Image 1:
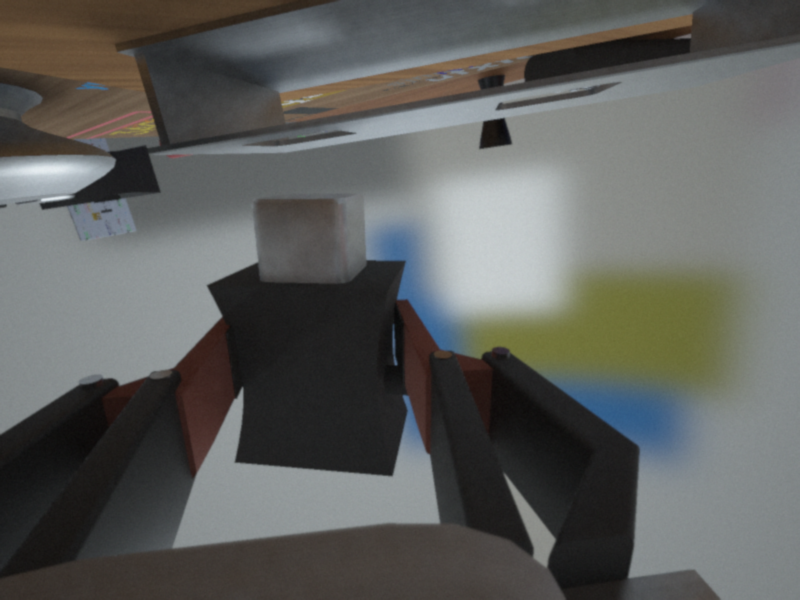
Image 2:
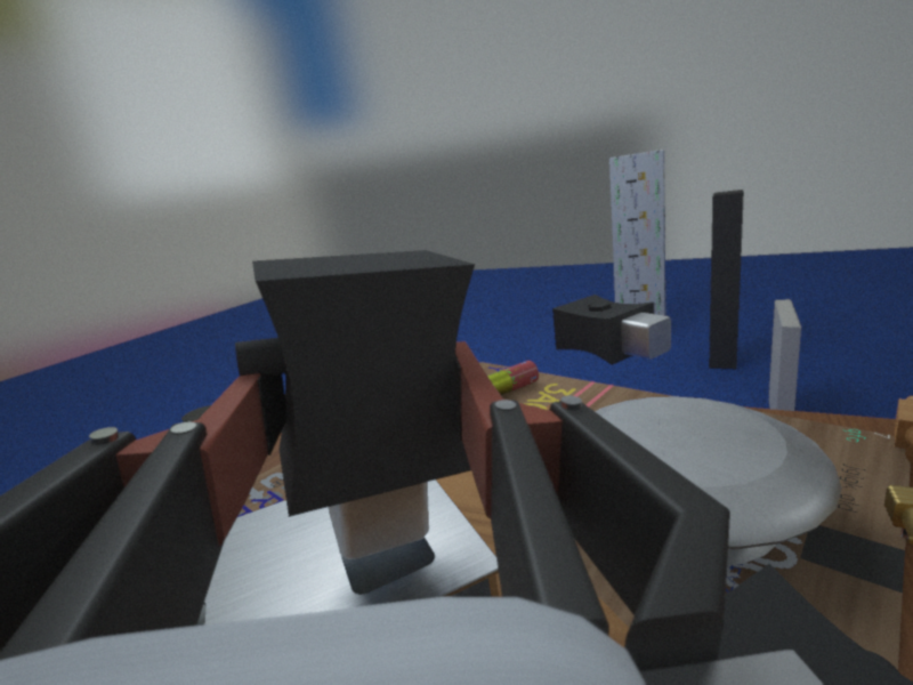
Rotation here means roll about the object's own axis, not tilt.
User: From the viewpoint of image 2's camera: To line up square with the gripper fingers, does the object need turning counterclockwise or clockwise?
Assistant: clockwise
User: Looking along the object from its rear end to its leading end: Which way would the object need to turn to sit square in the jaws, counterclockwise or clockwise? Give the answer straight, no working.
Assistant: clockwise
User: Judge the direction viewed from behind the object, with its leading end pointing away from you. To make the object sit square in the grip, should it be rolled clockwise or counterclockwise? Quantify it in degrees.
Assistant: 16° clockwise
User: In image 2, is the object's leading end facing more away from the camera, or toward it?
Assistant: away
